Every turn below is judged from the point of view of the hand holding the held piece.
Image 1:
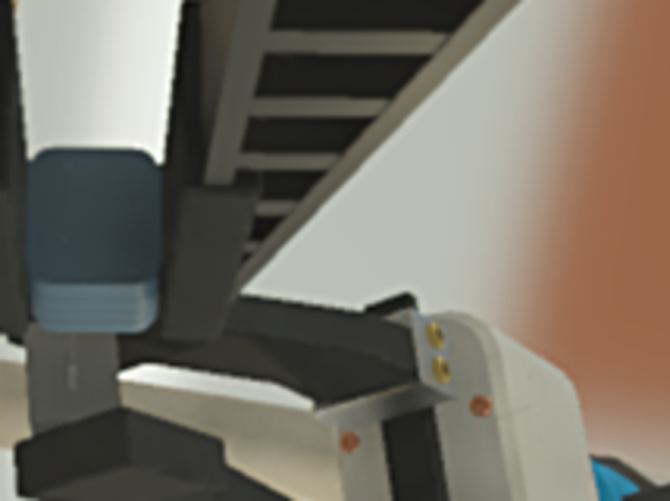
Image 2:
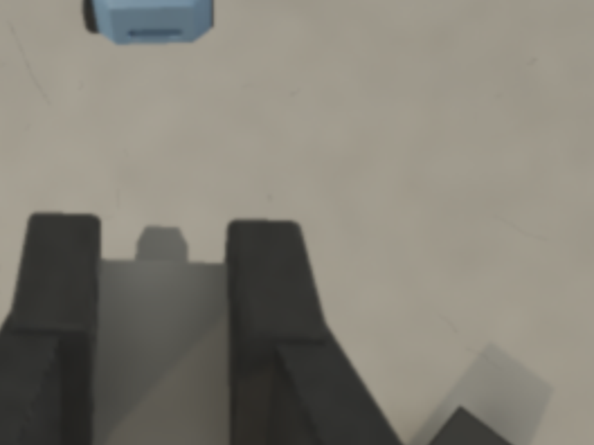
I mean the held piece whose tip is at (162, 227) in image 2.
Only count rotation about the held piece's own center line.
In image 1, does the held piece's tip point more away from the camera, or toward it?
toward
